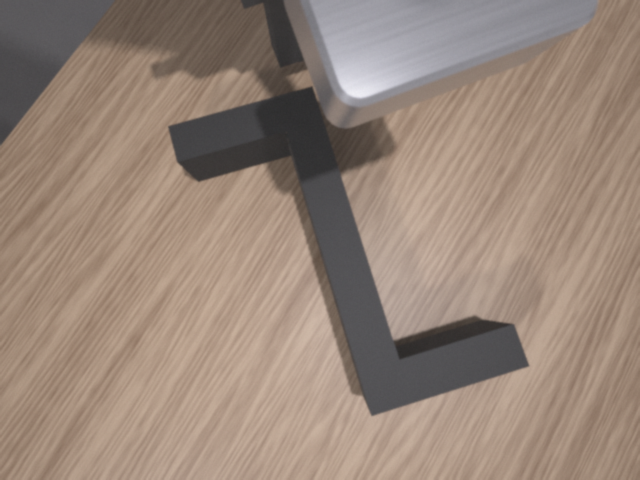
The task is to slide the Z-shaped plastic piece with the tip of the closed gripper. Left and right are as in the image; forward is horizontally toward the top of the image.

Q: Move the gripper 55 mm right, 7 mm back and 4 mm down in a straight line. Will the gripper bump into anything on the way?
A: No
